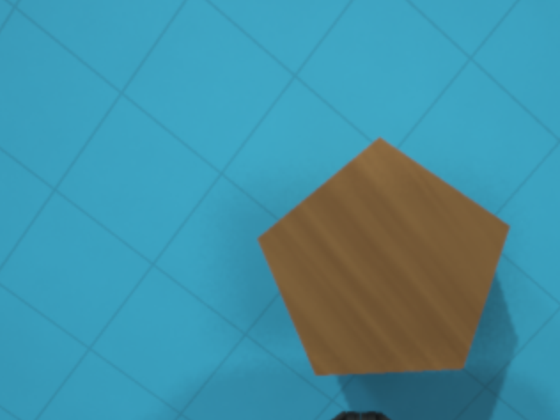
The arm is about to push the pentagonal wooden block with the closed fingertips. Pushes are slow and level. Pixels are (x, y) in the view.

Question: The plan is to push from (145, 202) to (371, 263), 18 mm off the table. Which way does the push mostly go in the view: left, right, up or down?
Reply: right

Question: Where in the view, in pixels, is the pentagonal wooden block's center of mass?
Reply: (382, 262)

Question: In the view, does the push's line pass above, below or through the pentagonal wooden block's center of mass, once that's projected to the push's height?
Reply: Through it

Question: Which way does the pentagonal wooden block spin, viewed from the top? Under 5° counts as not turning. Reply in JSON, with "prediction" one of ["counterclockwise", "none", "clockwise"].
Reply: {"prediction": "none"}
